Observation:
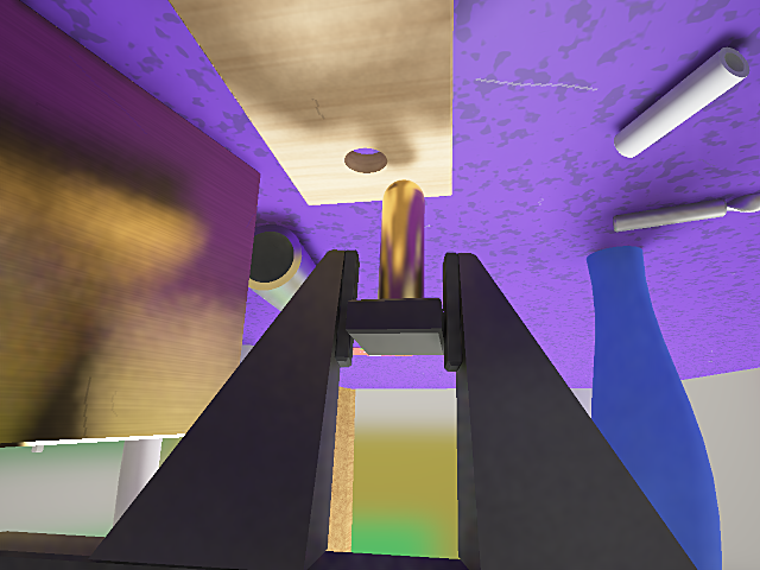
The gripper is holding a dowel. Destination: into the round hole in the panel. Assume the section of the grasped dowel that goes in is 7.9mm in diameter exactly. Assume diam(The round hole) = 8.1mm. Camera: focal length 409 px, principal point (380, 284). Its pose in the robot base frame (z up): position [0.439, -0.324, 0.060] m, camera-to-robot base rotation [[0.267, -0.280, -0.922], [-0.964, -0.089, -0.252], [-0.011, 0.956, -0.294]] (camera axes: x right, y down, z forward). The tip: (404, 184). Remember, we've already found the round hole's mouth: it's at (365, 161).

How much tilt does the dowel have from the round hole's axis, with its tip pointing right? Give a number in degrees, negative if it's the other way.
+2.0
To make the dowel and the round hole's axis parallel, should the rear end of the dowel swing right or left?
right
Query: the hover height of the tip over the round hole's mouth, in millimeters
4 mm
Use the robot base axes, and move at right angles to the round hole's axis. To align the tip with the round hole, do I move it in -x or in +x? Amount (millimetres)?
0 mm
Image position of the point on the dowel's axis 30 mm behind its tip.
(399, 336)
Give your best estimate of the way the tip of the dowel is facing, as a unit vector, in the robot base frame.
[-0.10, -0.06, -0.99]
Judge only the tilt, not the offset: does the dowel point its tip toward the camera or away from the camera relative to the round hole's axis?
away
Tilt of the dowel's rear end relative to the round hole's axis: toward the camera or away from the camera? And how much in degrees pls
toward, 6.2°
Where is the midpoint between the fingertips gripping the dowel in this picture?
(401, 256)
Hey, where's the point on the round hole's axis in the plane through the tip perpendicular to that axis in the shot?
(365, 177)
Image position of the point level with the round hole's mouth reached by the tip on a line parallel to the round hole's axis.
(404, 168)
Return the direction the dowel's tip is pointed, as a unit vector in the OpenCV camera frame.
[0.05, -0.92, 0.40]
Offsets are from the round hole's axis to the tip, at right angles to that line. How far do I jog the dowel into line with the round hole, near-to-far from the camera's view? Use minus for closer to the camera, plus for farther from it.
-2 mm
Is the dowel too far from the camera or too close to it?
Too far from the camera, by 2 mm.
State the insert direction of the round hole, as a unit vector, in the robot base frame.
[0.00, 0.00, -1.00]
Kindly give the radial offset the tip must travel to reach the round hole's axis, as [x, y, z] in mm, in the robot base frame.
[0.1, 7.6, 0.0]
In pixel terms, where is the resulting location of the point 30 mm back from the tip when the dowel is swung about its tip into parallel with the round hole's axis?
(405, 340)
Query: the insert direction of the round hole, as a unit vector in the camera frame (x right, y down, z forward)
[0.01, -0.96, 0.29]
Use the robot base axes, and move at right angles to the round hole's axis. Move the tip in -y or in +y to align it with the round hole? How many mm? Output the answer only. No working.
+y, 8 mm
